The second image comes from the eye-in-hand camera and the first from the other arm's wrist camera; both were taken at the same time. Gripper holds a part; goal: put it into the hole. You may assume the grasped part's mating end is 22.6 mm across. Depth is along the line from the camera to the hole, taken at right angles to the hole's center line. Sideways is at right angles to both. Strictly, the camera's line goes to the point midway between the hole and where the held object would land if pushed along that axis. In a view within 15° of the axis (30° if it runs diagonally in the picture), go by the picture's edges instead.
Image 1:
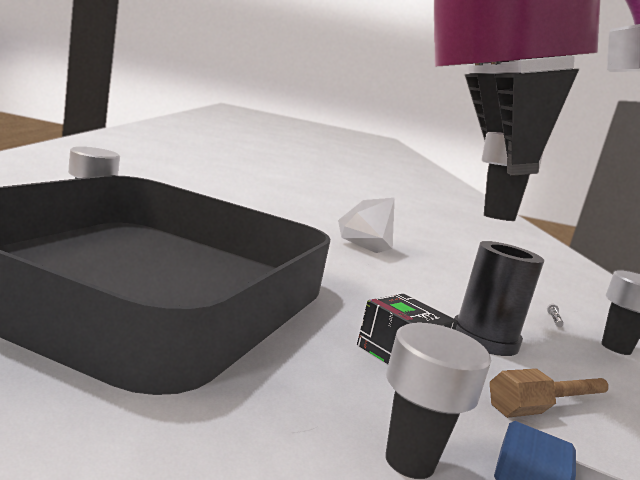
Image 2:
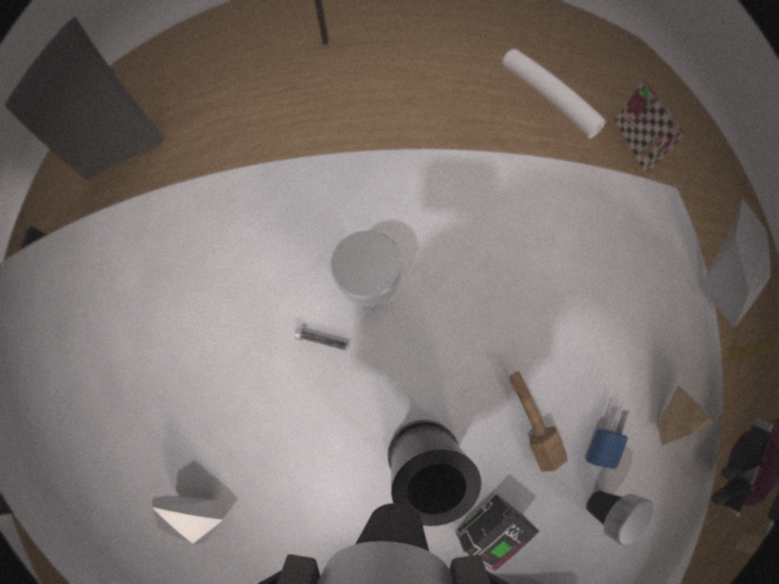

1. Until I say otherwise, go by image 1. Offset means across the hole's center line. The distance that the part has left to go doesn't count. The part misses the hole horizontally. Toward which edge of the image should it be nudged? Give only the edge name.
right
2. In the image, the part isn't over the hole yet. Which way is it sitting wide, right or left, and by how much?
Left, 11.5 mm
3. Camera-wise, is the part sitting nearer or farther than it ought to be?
farther
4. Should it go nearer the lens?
Yes
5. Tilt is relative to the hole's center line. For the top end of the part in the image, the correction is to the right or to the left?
right
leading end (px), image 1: (499, 218)
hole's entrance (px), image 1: (511, 251)
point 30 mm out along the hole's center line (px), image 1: (527, 198)
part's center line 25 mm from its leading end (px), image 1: (508, 174)
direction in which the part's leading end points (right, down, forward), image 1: [-0.14, 0.97, 0.19]
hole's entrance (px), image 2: (437, 490)
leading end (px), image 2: (395, 523)
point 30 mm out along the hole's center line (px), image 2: (452, 528)
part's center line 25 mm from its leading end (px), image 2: (389, 569)
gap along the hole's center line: 14.1 mm
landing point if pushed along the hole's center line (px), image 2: (395, 505)
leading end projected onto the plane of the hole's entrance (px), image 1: (492, 241)
